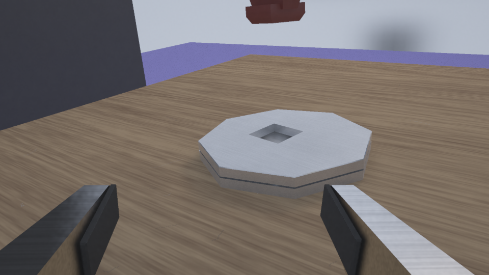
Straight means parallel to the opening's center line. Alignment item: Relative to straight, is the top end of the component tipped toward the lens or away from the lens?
The top end is tipped 4° away from the lens.
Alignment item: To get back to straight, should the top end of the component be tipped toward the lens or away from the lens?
The top end should be tipped 4° toward the lens.
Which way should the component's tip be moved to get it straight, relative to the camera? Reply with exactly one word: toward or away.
away
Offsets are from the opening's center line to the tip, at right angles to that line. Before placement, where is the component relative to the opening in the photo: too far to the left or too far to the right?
It's too far to the right.
